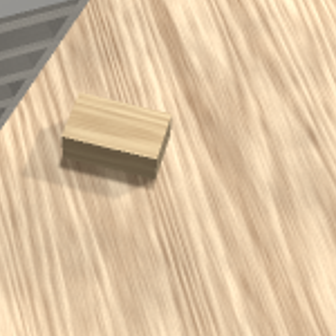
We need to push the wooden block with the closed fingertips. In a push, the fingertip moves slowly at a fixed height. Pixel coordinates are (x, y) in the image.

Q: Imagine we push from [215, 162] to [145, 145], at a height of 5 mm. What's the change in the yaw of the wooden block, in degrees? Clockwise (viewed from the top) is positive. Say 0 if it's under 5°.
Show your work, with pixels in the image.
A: In the image, it goes mostly left.
The center of mass is at [117, 135].
The push's line passes through the center of mass.
Pushing left, through the center of mass, slides it with almost no turn.
Answer: 0
